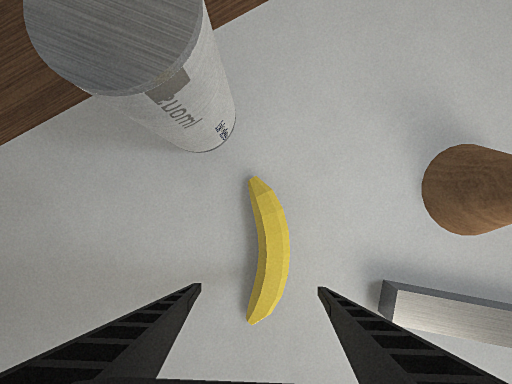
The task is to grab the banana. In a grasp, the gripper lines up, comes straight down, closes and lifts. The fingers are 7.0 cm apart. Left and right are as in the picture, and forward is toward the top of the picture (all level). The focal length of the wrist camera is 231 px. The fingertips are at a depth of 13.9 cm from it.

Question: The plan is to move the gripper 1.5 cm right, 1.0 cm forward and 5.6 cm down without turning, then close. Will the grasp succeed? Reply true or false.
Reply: true

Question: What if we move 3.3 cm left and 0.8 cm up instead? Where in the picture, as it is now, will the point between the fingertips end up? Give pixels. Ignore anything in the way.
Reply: (200, 293)

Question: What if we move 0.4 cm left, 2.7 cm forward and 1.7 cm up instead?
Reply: (250, 251)
